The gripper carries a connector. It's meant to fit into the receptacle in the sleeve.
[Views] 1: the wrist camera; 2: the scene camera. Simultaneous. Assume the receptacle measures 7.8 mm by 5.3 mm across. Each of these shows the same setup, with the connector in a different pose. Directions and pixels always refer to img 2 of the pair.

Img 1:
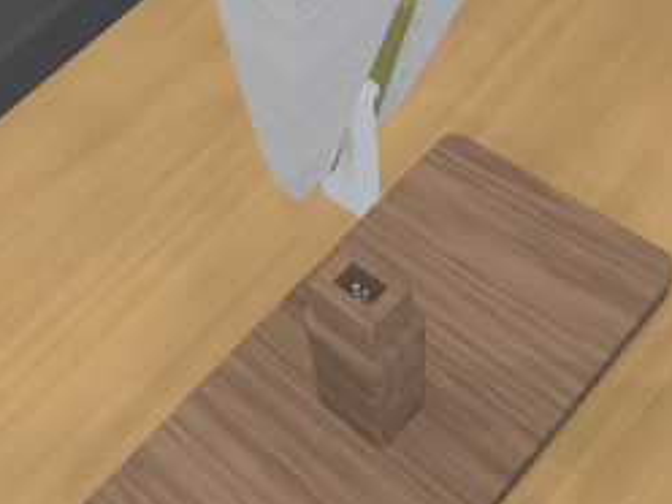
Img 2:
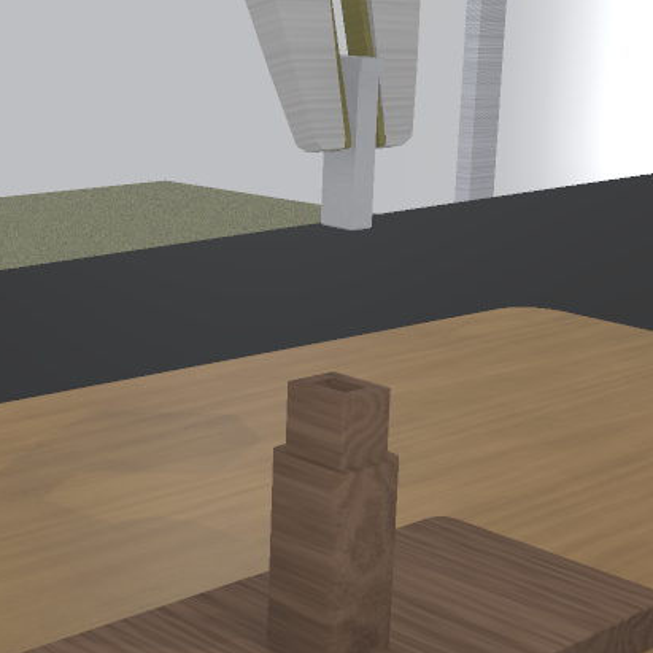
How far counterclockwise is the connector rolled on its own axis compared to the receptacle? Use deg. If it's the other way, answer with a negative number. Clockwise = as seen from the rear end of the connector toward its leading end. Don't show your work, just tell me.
0

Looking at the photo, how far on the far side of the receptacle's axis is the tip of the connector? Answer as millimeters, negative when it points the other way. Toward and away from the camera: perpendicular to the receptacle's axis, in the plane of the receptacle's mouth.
0.0

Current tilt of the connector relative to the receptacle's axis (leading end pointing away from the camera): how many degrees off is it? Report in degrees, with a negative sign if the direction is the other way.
0

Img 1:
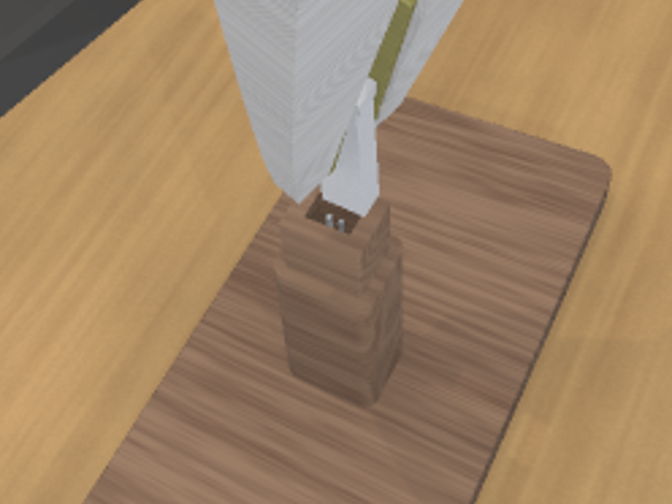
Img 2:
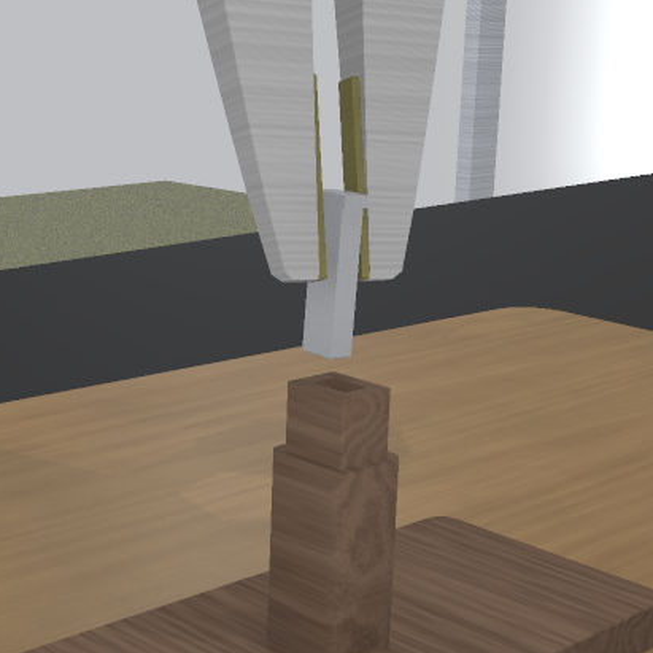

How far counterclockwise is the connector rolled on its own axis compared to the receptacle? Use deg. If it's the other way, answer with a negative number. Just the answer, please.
-4

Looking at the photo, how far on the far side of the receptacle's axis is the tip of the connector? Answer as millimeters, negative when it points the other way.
1.4

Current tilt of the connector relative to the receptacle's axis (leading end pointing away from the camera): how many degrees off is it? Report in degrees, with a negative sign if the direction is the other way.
-2

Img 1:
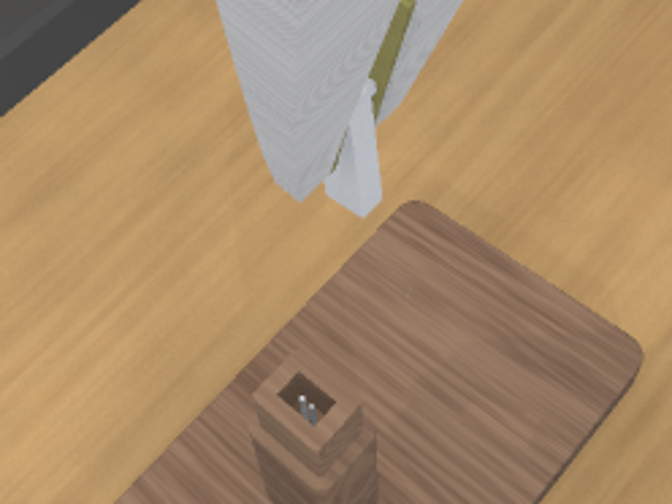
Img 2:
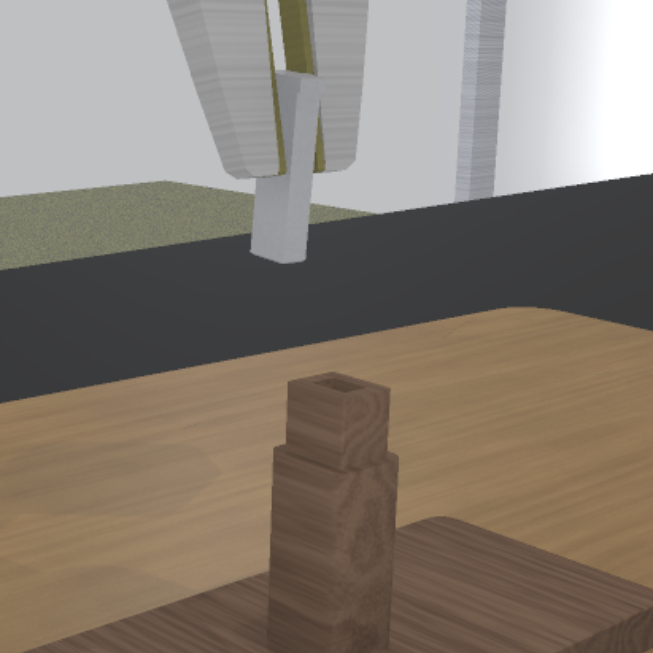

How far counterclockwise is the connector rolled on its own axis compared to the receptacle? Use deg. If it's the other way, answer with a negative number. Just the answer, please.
0

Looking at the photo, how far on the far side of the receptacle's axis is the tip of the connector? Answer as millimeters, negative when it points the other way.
-20.5

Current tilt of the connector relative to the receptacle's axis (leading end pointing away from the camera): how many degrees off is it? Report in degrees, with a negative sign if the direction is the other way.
3

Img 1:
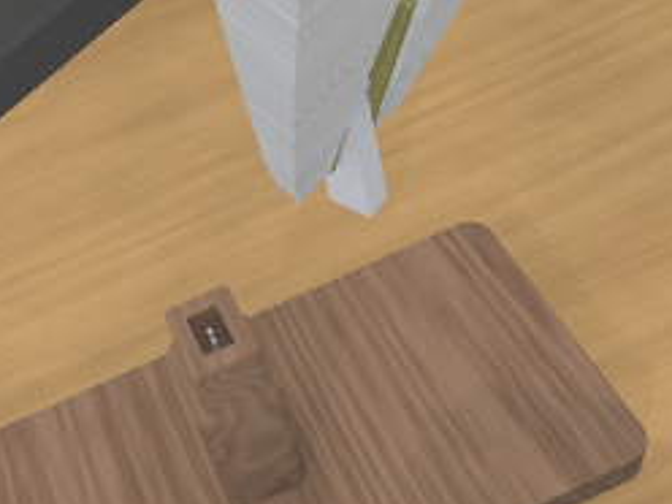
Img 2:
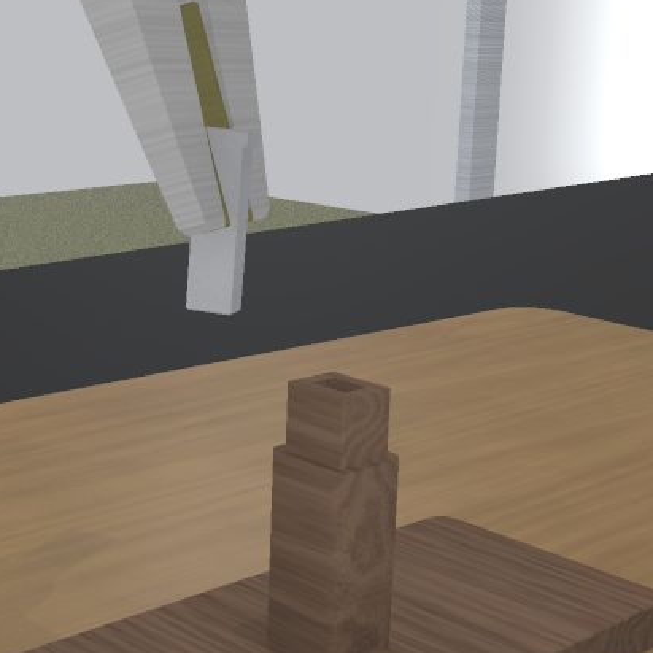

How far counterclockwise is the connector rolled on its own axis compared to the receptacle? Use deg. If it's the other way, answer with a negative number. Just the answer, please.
29

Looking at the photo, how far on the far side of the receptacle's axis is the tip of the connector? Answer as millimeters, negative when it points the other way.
-18.9

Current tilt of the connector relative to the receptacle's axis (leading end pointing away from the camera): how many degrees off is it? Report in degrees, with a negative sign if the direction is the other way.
-2

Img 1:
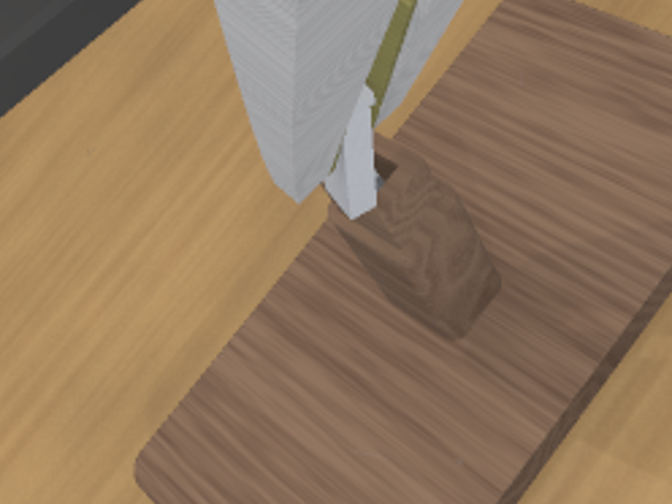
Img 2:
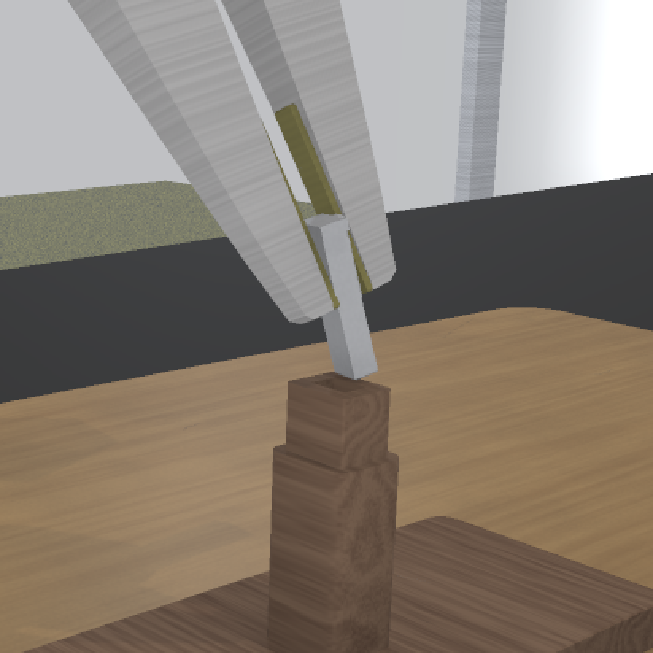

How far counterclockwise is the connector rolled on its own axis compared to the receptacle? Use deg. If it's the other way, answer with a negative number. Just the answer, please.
-16

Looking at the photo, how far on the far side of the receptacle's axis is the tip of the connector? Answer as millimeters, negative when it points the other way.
5.0

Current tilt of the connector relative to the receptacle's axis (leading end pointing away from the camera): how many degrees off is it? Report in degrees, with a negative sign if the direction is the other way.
4

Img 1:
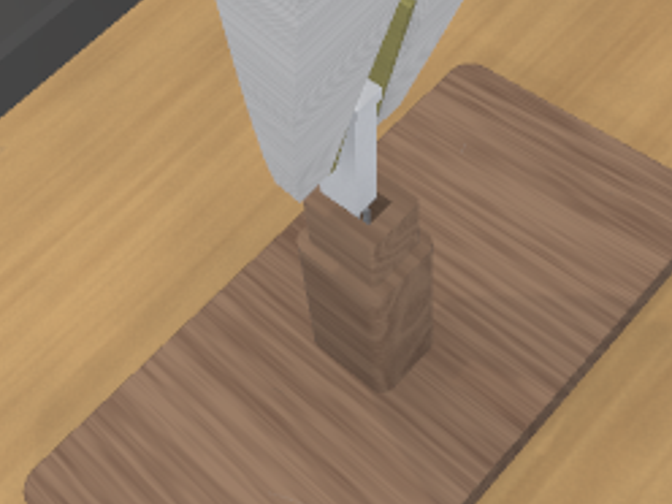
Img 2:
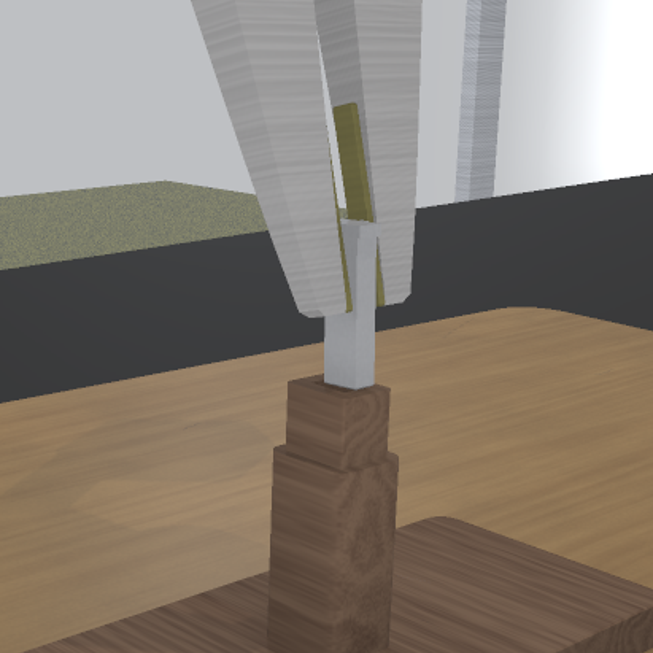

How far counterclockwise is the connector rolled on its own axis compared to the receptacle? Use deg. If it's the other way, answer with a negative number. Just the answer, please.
1

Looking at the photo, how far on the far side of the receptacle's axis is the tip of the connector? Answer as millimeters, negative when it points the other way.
-0.7

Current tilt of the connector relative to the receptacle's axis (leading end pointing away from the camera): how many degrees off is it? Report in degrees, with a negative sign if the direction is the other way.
-2
